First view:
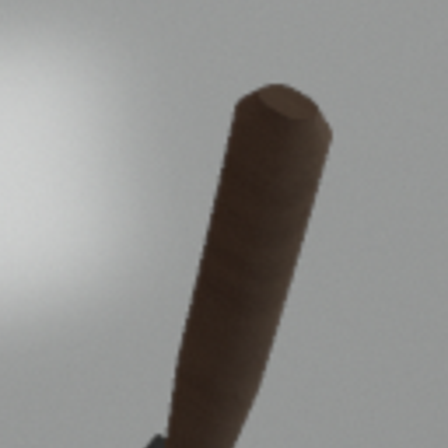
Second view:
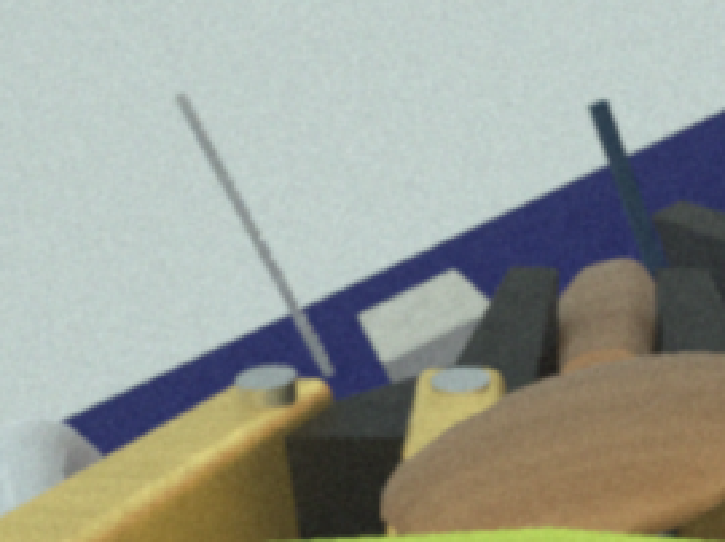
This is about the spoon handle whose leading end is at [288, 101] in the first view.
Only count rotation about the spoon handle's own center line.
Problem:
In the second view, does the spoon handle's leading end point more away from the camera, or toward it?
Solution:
away

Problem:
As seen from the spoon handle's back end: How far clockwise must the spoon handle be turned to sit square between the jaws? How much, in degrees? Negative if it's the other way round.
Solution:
14

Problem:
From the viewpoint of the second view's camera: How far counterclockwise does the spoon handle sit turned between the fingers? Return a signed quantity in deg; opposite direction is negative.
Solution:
14
